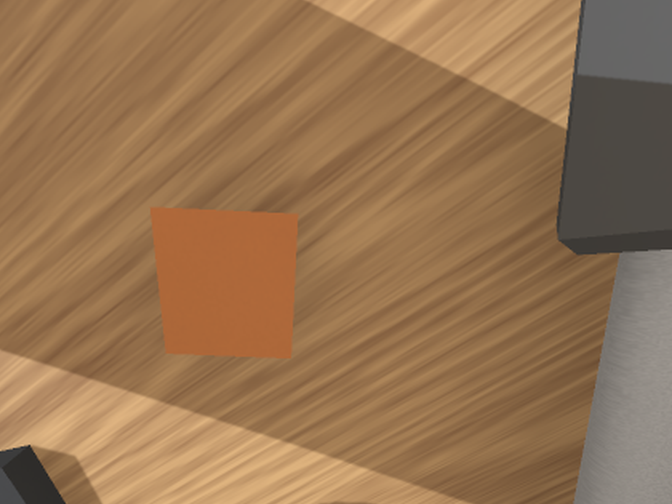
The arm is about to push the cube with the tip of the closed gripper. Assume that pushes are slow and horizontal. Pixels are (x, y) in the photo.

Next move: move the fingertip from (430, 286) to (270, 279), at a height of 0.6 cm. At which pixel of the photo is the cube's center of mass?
(234, 281)

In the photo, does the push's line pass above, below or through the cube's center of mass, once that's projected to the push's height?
Through it

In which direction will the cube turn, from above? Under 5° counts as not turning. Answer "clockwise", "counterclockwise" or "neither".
neither
